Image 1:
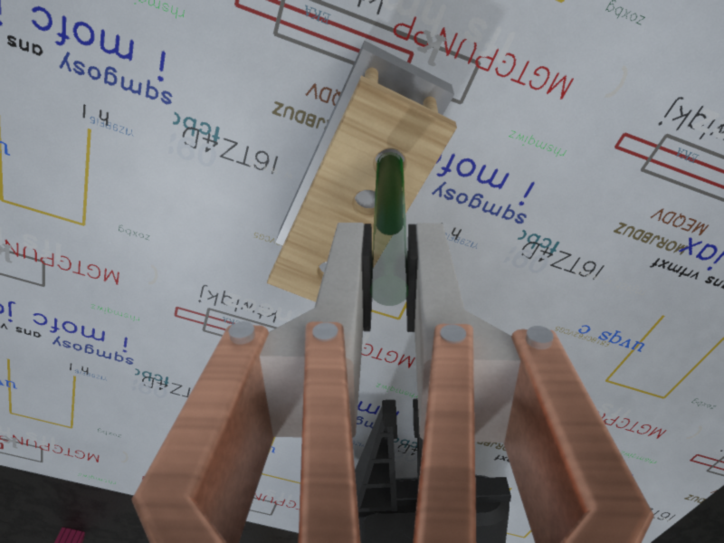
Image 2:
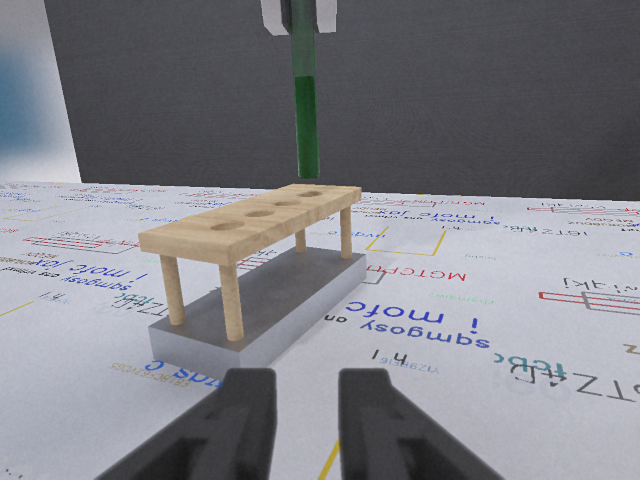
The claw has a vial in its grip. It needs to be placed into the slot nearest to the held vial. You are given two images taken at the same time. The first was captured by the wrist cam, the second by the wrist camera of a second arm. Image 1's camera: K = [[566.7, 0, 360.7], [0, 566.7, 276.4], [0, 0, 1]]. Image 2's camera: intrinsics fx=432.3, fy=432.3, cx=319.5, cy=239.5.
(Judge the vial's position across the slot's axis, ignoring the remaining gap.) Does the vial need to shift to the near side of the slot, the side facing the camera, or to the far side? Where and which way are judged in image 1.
far
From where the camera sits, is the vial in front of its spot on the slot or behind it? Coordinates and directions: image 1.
in front
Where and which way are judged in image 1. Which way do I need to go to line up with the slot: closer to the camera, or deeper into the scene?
Deeper into the scene.
